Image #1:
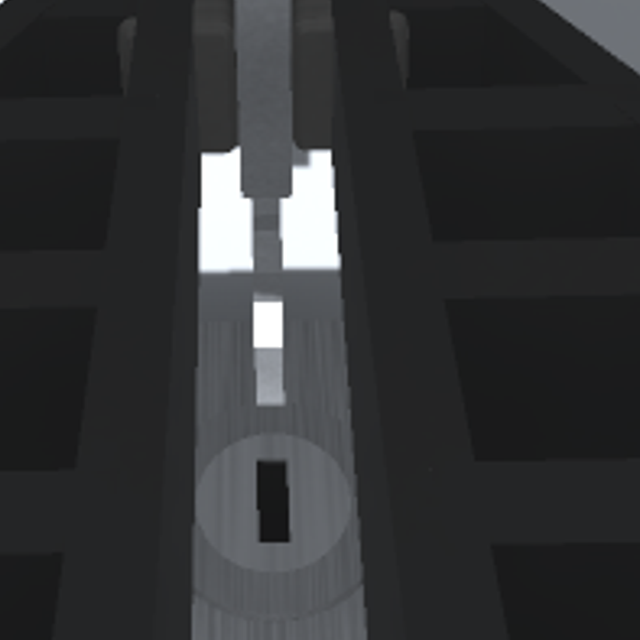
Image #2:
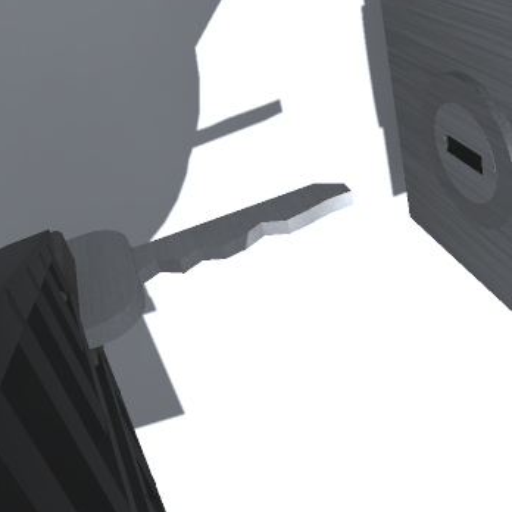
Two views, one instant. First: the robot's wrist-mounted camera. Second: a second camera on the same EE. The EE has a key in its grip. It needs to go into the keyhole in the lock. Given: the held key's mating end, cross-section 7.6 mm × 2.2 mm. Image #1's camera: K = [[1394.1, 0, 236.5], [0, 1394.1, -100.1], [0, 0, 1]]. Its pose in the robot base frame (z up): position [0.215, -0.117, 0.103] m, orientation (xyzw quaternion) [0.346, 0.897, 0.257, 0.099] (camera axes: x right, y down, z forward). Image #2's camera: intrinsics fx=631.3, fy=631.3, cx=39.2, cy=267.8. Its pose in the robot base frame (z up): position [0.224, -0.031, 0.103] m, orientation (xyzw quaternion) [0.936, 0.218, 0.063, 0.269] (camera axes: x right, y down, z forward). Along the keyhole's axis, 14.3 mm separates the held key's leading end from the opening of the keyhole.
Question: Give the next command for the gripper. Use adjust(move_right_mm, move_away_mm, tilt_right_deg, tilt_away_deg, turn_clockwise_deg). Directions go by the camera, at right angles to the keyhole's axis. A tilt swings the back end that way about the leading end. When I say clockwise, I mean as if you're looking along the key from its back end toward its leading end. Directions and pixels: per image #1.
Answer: adjust(0.0, 0.0, 0, 0, 0)

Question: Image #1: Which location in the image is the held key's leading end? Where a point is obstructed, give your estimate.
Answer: [269, 392]

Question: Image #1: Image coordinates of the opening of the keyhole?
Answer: [273, 500]

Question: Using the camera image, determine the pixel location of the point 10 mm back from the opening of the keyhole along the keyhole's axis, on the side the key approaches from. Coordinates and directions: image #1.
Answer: [271, 426]

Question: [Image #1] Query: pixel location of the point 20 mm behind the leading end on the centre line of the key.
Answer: [266, 215]

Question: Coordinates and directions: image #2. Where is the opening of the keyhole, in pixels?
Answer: [463, 153]

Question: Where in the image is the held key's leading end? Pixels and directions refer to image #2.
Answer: [348, 194]

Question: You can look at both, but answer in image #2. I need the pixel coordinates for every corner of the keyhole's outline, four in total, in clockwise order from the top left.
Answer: [445, 132], [481, 156], [483, 175], [446, 150]

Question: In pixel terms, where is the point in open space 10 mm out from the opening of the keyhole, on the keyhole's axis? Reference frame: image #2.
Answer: [382, 182]

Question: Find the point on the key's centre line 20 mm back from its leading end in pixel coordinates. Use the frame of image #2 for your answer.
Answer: [201, 245]

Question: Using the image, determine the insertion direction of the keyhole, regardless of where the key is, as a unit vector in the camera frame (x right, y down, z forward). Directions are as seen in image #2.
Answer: [0.92, -0.34, -0.21]

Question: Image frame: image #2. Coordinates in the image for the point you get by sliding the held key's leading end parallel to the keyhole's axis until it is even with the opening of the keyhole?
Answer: [463, 153]

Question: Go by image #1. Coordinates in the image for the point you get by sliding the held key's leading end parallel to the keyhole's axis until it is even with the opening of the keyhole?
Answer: [272, 499]
